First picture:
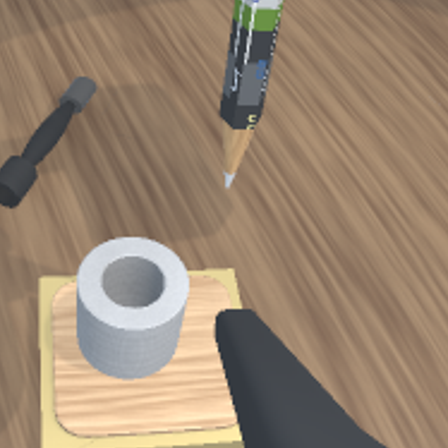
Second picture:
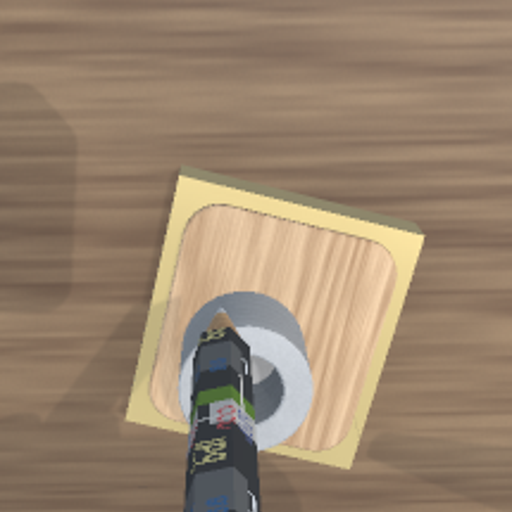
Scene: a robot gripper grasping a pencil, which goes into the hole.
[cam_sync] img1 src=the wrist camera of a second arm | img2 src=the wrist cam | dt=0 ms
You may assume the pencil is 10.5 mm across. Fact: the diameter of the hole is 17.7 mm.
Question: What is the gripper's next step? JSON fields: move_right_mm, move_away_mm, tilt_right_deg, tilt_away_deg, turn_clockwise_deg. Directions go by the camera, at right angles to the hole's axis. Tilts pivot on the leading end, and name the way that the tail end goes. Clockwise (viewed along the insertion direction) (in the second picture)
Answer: {"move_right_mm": 4.7, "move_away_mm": 27.3, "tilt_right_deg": 0, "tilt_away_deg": -1, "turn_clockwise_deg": 0}
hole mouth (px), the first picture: (133, 280)
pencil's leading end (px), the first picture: (227, 186)
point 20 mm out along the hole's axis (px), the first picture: (137, 235)
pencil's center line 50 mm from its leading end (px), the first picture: (254, 31)
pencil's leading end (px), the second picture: (221, 309)
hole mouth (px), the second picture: (245, 391)
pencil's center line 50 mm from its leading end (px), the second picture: (221, 405)
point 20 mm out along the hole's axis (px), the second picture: (247, 424)
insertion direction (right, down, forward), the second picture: [-0.02, -0.43, 0.90]
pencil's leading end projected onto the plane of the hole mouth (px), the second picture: (221, 277)
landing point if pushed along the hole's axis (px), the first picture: (214, 243)
